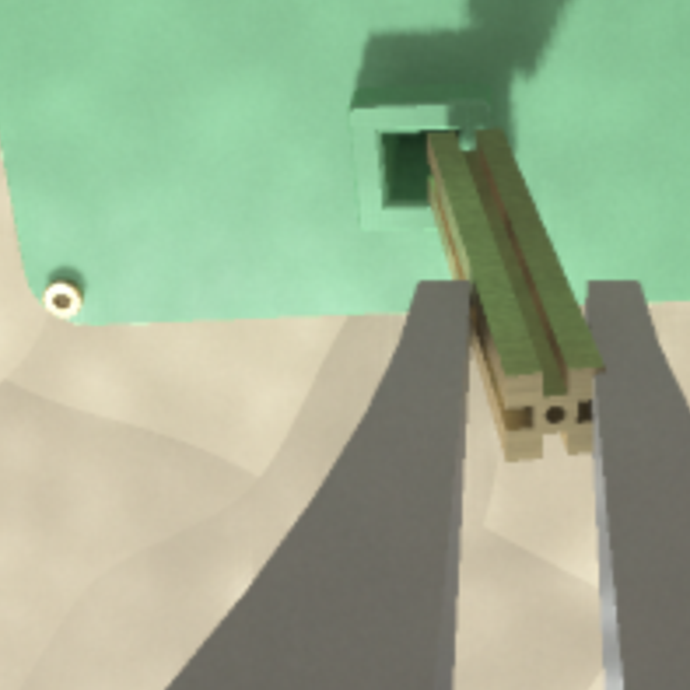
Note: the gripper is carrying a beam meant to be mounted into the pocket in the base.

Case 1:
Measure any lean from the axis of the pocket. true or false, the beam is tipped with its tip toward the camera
false
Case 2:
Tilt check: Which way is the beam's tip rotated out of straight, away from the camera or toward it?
The tip is rotated 2° away from the camera.
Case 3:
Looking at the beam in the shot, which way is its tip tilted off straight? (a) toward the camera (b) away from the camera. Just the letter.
b
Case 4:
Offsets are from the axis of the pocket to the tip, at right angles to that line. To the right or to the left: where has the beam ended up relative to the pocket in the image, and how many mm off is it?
To the right, 6 mm
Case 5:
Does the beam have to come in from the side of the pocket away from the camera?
No
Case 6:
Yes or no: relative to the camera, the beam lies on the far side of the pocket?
No
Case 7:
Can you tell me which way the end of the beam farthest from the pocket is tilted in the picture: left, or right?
Right
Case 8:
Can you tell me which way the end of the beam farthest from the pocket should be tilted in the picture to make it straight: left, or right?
Left
